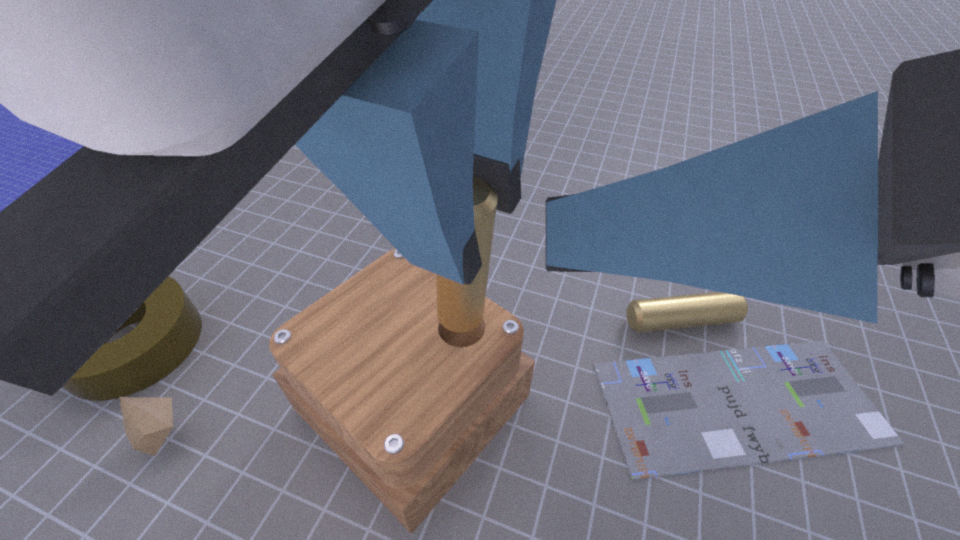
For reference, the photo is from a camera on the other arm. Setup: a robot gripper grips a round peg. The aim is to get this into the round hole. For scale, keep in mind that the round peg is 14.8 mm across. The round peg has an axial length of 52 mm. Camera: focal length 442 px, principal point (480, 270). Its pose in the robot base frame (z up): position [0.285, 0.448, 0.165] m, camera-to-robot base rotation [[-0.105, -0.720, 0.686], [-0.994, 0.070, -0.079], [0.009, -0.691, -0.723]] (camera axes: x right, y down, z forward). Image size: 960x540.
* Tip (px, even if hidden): (460, 315)
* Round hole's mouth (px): (461, 327)
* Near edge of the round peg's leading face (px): (460, 330)
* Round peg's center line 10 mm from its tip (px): (461, 297)
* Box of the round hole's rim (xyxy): [437, 308, 485, 347]
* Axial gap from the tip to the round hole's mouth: 6.0 mm
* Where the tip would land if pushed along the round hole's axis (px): (460, 326)
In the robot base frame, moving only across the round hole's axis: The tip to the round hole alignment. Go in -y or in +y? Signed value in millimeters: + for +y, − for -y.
-0.3
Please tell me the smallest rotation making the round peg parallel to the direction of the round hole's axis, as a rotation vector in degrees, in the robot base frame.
[-2, 5, 0]
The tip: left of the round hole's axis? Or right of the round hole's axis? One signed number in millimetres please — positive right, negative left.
-0.3
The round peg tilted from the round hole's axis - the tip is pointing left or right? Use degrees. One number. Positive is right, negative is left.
-3
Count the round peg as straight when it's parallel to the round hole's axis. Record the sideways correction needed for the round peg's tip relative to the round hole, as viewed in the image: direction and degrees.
Right, 3°
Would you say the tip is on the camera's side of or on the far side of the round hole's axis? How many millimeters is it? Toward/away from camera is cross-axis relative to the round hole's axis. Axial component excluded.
Far side, 0.2 mm
